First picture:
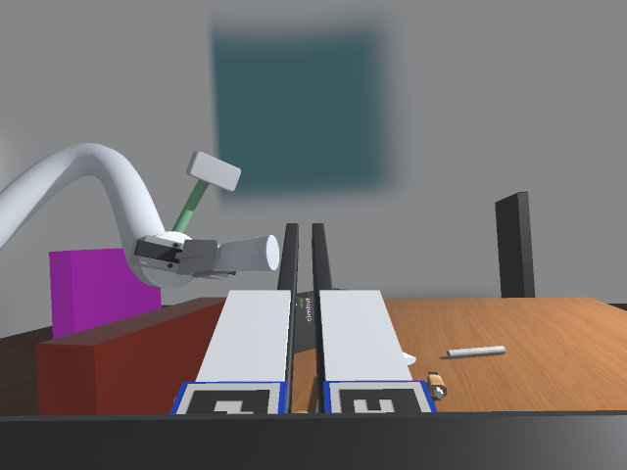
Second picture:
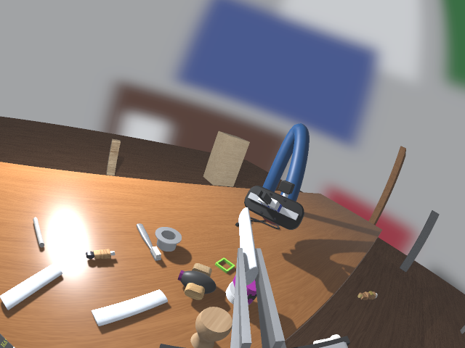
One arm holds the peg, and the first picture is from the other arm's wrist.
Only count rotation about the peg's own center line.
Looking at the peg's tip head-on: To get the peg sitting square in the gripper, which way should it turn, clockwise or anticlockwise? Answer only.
Clockwise
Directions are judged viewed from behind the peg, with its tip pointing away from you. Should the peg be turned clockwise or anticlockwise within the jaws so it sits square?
Anticlockwise
